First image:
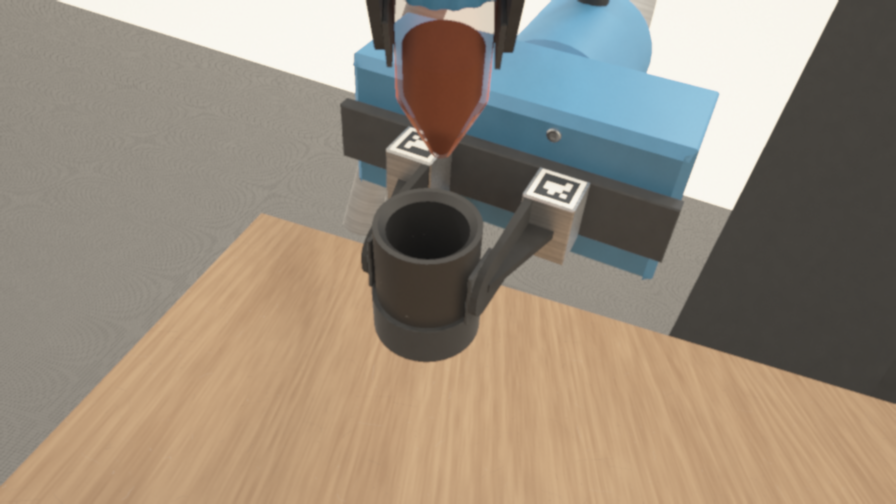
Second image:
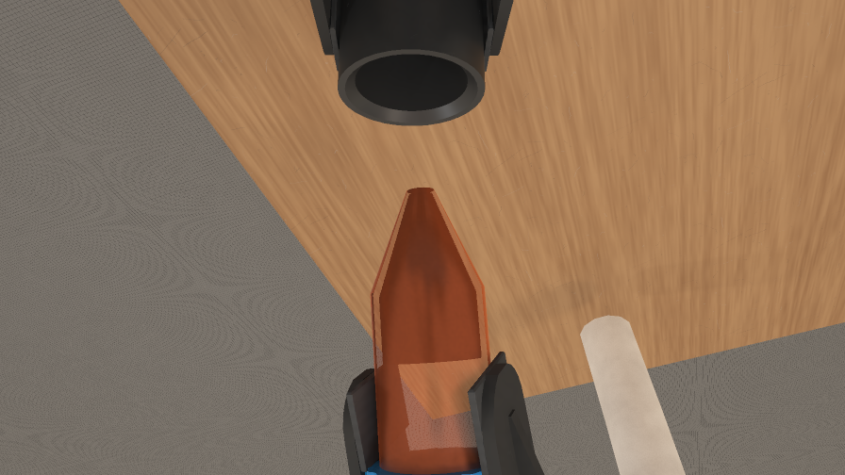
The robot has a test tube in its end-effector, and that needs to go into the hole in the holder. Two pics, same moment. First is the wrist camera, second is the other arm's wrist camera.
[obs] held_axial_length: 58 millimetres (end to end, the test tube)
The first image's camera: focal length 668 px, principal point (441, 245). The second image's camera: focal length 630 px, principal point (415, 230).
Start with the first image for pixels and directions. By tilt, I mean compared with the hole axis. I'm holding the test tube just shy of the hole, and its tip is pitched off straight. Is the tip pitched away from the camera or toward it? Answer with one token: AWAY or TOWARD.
AWAY

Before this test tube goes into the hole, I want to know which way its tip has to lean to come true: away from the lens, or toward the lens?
Toward the lens

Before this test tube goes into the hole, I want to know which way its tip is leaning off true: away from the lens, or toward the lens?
Away from the lens

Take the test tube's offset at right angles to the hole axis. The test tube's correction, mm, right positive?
-3 mm

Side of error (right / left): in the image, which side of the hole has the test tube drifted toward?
Right

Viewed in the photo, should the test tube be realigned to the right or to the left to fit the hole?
Left

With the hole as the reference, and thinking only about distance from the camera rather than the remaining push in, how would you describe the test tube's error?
Further from the camera than the target
